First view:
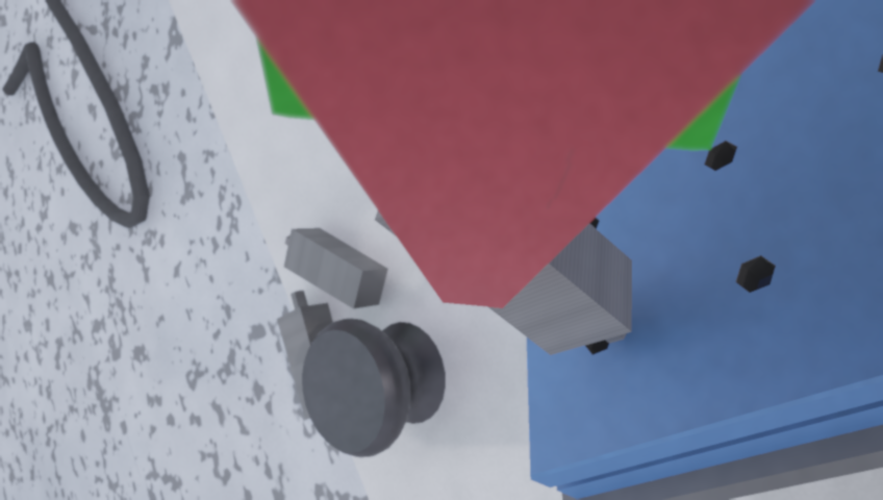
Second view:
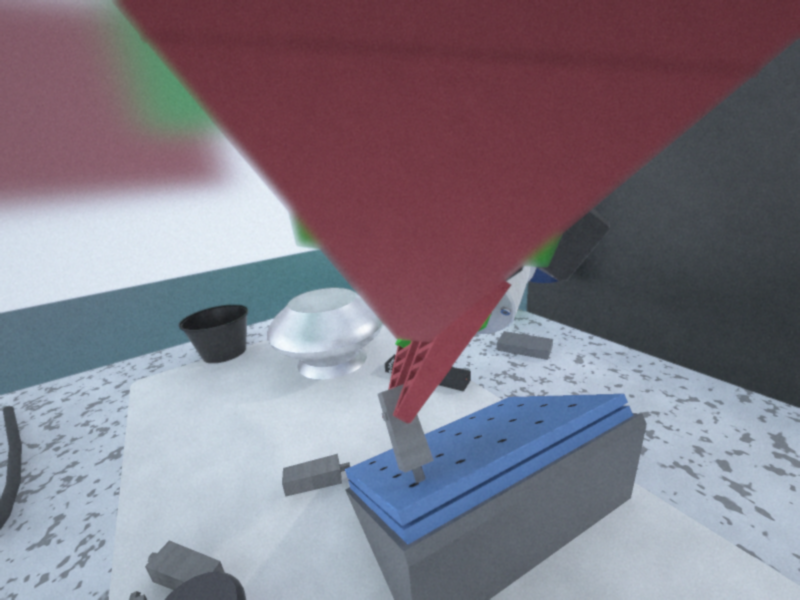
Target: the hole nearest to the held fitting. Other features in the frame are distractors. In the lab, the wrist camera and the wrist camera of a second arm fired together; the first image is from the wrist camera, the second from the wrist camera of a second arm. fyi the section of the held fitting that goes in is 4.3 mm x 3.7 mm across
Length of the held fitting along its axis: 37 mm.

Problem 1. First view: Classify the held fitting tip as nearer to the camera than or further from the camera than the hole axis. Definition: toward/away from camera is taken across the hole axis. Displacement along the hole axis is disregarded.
nearer

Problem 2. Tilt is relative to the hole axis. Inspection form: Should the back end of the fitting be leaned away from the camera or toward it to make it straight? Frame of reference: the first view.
The back end should be leaned 3° toward the camera.

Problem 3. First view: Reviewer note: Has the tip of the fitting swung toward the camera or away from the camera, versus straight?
The tip has swung 3° toward the camera.

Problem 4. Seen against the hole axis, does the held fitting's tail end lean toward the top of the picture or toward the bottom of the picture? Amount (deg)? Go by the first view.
4 deg up

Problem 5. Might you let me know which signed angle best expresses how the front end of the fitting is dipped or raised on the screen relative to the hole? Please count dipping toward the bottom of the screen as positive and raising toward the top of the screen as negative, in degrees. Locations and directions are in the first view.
+4°

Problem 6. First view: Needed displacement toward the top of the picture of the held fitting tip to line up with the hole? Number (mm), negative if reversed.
-2.4

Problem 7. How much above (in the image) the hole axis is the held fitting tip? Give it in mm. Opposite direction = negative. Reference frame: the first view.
2.4
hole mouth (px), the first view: (598, 338)
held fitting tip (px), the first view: (617, 329)
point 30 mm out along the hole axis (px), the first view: (438, 236)
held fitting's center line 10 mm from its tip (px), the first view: (571, 292)
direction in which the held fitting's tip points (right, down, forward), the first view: [0.70, 0.53, 0.48]
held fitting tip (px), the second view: (420, 480)
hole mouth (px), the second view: (413, 484)
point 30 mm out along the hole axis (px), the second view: (390, 409)
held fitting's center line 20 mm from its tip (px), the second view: (404, 429)
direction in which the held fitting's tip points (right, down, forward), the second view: [0.32, 0.92, -0.24]
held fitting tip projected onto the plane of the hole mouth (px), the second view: (421, 481)
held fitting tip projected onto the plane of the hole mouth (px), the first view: (618, 330)

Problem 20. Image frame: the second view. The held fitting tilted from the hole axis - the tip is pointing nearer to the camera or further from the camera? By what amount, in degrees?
5 deg nearer

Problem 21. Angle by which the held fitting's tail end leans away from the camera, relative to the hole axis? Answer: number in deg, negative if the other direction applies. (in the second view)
5

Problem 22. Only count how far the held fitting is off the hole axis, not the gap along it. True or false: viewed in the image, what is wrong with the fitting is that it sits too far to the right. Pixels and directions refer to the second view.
True

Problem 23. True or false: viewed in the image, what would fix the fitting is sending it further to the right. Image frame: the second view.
False
